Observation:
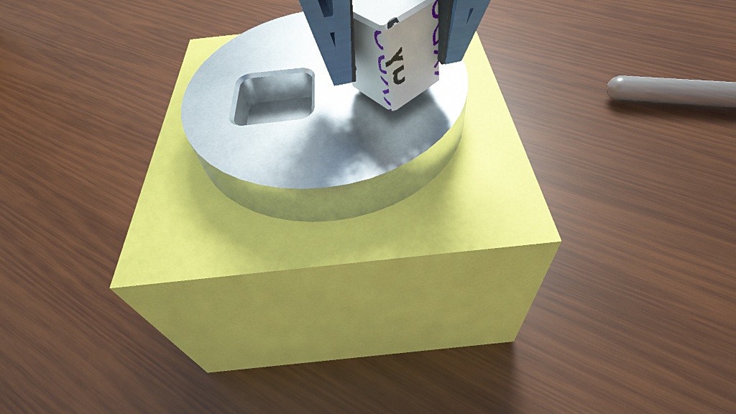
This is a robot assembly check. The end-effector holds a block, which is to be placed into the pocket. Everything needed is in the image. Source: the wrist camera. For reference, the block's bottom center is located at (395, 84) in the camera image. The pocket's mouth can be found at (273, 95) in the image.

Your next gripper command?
Swing the block's top 4 deg right, pivoting on its bottom. Turn it 36 deg clockwise, as seen from its top. Shift the block 32.2 mm left and 6.1 mm away from the camera. Then slide it straight in.
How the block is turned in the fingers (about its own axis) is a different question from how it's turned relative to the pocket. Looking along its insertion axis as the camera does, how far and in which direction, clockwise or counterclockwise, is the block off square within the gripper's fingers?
It's 23° counterclockwise off square in the fingers.
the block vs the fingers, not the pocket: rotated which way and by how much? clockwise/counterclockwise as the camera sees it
counterclockwise, 23°
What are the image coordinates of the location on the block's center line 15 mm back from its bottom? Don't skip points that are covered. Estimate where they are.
(389, 30)
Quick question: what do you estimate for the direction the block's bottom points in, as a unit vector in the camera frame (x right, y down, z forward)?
[0.14, 0.60, 0.79]
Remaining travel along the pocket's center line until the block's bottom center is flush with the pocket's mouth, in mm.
1.8 mm
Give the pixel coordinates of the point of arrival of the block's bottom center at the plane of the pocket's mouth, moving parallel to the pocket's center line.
(395, 89)
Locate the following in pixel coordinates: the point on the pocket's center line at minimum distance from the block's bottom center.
(271, 89)
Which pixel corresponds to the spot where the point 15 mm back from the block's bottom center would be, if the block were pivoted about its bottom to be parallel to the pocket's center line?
(393, 30)
